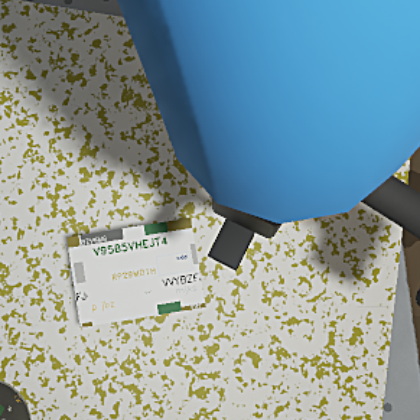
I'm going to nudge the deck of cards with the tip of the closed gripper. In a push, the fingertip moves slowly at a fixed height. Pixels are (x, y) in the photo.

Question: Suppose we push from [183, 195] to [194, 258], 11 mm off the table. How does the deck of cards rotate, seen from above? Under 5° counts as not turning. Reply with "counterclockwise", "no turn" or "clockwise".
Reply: clockwise
